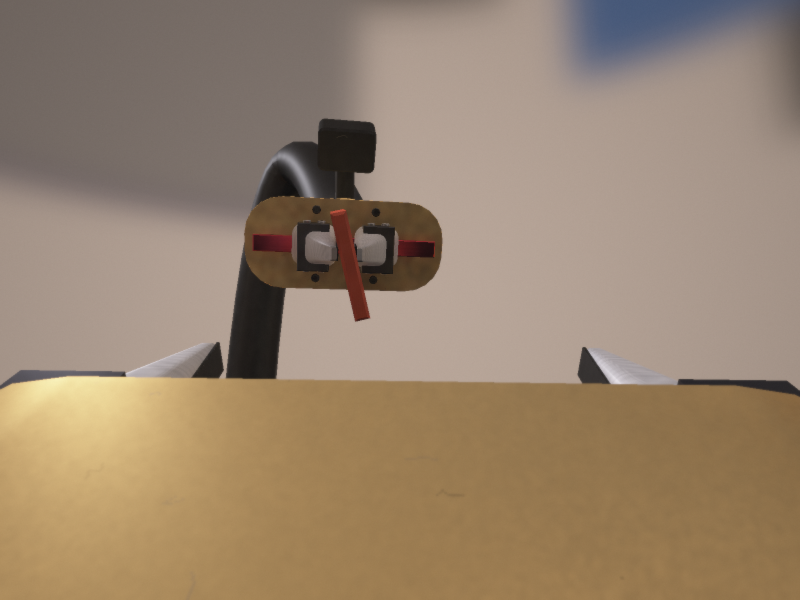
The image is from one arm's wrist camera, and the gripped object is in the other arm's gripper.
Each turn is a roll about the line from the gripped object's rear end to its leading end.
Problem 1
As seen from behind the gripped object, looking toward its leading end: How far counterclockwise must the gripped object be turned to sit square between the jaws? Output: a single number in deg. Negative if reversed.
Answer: 14.6
